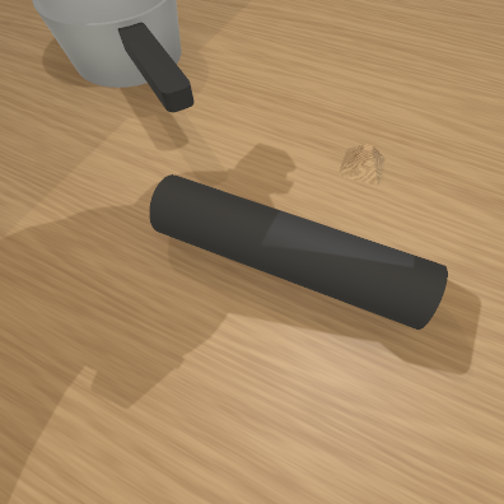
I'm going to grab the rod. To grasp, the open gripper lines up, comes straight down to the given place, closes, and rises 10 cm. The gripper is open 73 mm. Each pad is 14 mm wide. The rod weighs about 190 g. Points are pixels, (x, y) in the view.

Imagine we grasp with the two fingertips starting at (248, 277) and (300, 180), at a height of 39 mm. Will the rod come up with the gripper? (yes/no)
no
